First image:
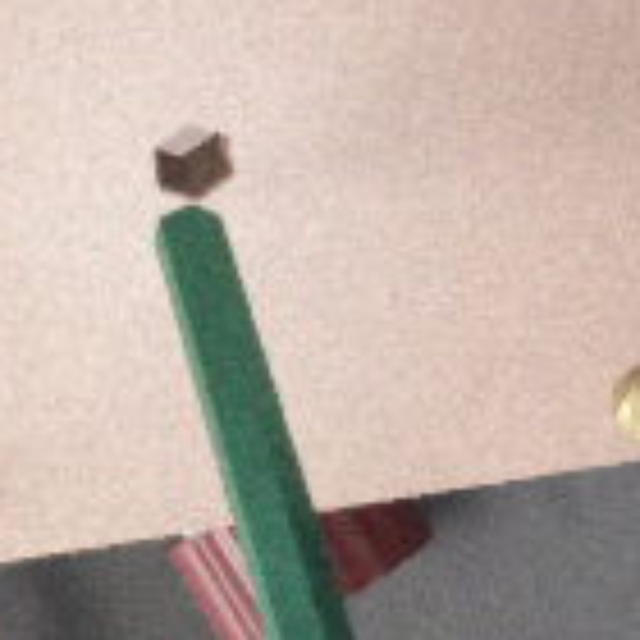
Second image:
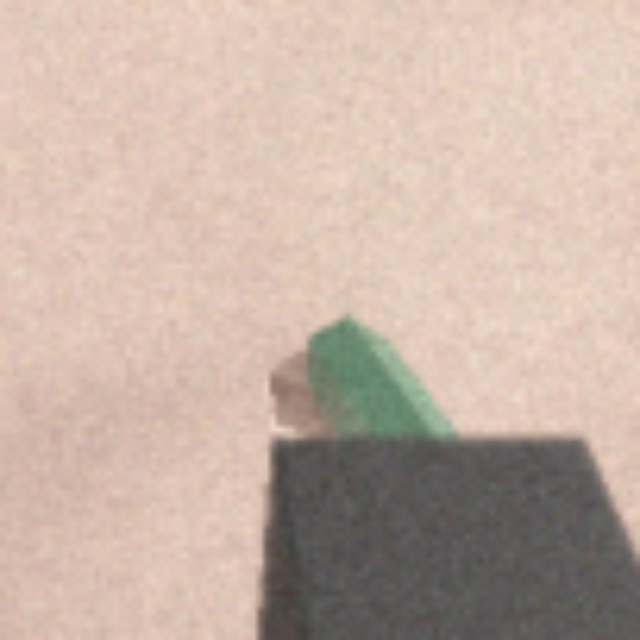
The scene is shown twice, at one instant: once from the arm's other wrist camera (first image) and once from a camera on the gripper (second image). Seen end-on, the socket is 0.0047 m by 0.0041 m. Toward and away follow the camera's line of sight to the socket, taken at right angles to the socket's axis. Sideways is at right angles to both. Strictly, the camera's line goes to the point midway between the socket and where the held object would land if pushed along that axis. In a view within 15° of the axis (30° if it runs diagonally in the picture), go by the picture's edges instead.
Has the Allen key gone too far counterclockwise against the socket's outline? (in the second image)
No
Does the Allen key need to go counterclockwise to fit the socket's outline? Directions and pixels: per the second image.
Yes
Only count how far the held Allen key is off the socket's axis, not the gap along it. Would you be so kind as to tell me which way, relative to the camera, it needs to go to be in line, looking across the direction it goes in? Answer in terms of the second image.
Away from the camera
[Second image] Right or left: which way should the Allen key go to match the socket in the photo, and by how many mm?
Left, 1.7 mm
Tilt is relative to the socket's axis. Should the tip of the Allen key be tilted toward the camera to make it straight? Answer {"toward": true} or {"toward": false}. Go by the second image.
{"toward": true}
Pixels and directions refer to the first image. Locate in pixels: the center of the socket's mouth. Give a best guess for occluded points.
(195, 163)
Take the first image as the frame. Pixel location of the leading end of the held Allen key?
(185, 225)
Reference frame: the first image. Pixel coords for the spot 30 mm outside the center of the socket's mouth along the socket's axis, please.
(345, 512)
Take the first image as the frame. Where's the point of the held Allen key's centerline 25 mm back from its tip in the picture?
(304, 620)
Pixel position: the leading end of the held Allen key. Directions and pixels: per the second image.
(347, 360)
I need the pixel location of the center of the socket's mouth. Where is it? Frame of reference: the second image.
(319, 395)
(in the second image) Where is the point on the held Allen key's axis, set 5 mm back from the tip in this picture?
(369, 392)
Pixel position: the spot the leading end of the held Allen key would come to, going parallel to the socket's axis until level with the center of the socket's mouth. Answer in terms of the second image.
(337, 337)
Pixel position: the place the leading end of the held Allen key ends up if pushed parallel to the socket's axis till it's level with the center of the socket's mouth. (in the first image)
(178, 207)
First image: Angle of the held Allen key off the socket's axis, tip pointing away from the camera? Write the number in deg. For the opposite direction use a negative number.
-15
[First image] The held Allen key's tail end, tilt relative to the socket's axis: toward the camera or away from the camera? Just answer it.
away
